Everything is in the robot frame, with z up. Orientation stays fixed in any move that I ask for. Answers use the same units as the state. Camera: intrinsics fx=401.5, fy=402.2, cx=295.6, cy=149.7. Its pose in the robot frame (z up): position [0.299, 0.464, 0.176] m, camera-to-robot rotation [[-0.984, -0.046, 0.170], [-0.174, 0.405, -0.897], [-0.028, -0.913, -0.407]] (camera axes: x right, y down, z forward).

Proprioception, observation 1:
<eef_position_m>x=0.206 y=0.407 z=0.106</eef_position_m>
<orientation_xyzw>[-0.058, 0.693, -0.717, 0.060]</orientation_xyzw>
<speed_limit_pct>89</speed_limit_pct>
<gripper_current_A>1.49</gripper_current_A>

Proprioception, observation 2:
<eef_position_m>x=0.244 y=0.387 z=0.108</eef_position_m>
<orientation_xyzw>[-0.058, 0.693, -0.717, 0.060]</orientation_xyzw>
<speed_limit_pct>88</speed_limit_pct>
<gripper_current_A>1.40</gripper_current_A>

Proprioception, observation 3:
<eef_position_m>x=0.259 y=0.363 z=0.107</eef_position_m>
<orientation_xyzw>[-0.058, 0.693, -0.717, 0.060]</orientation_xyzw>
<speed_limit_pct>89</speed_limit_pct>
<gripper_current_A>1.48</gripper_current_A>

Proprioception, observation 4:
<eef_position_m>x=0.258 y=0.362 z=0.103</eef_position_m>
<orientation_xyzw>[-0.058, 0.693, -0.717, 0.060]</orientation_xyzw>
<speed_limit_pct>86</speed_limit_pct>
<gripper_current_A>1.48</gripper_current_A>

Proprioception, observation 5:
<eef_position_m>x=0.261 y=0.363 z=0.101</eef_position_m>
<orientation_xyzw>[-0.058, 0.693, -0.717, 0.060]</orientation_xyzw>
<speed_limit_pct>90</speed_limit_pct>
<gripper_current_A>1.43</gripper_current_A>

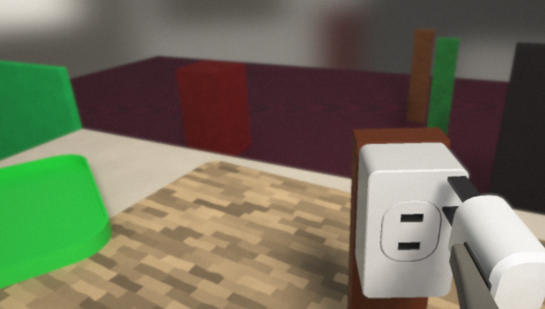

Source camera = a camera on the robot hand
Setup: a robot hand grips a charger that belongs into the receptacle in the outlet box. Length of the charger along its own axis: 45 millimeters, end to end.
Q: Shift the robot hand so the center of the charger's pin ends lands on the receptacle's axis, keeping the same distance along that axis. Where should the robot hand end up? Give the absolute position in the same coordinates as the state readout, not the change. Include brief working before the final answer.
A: Now at x=0.261 y=0.363 z=0.101
Move by x=0.013 y=0.002 z=-0.018
x: 0.261 + 0.013 = 0.274
y: 0.363 + 0.002 = 0.365
z: 0.101 - 0.018 = 0.083
=> x=0.274 y=0.365 z=0.083
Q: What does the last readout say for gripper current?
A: 1.43 A
